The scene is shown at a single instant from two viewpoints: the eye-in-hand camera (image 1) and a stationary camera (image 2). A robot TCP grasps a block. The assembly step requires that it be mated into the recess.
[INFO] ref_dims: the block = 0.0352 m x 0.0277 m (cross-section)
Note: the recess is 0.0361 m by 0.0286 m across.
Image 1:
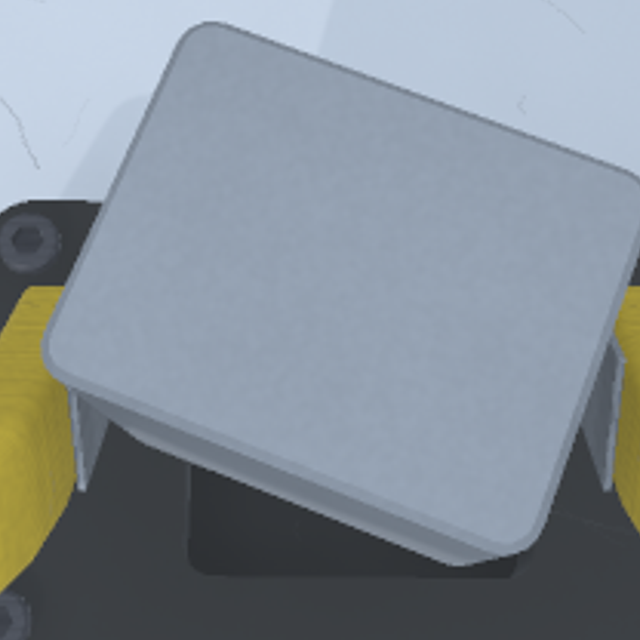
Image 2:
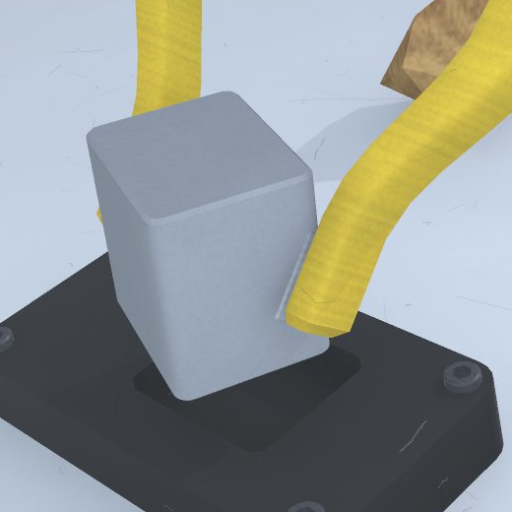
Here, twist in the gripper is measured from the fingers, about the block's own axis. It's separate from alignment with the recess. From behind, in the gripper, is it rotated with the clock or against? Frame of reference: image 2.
with

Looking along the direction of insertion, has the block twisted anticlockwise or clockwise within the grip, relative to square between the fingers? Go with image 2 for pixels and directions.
clockwise

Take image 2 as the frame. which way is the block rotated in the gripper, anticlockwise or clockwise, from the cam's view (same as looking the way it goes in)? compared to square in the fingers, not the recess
clockwise

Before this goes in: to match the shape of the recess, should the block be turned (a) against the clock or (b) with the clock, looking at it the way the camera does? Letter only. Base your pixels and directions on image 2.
a

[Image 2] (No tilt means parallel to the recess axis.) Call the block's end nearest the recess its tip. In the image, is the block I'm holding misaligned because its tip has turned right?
No

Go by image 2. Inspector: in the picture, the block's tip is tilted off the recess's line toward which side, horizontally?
Left

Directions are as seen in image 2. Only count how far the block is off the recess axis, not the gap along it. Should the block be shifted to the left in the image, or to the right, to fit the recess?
It should be shifted to the right.

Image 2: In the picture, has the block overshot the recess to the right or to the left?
It has overshot to the left.

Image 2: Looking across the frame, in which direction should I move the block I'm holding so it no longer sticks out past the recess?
To the right.

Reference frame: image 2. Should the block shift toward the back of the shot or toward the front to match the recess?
Toward the back

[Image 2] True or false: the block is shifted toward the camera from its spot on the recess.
True

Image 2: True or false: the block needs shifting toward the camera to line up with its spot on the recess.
False
